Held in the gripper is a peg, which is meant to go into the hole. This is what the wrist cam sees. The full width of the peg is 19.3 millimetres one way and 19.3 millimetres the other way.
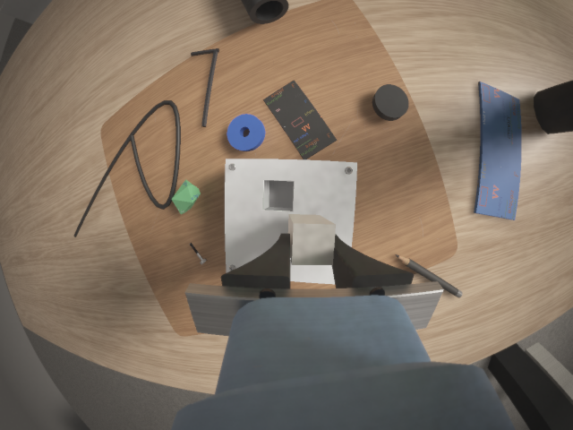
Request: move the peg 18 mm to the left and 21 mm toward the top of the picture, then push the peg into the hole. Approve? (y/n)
No. Tilt the peg's tail end 11° to the left and 3° toward the bottom of the picture, pivoting on its tip. Then make that move, and slide it straight in.
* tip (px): (303, 229)
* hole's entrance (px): (278, 195)
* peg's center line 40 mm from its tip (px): (312, 243)
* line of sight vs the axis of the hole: 11°
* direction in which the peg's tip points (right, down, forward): [-0.04, -0.10, 0.99]
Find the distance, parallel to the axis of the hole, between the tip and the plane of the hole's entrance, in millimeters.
Hard to tell when looking along the axis: about 3 to 20 mm. A side view would settle it.
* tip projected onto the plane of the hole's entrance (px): (304, 227)
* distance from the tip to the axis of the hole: 27 mm
